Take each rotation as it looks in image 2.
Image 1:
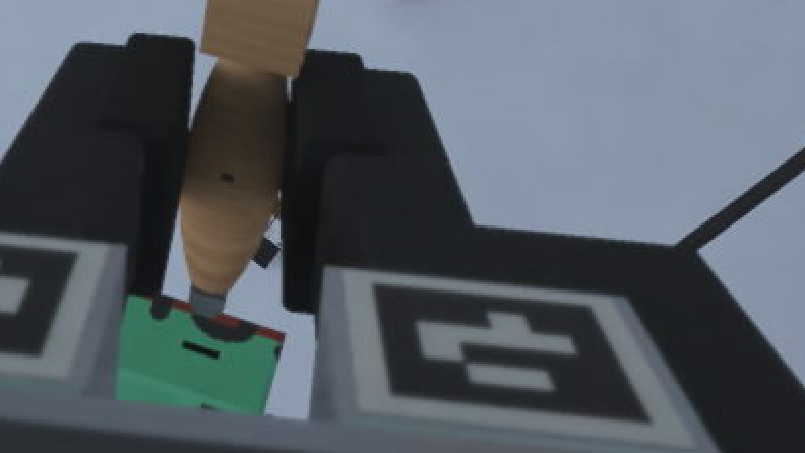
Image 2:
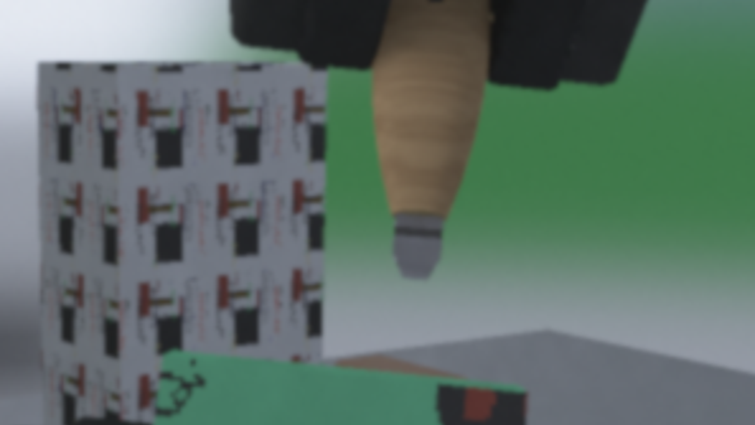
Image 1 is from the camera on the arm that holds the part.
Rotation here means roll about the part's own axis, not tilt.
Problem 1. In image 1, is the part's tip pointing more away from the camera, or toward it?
away
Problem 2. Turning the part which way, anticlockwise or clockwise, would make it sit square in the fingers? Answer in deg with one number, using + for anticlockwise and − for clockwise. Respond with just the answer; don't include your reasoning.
-10
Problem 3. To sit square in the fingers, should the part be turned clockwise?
yes
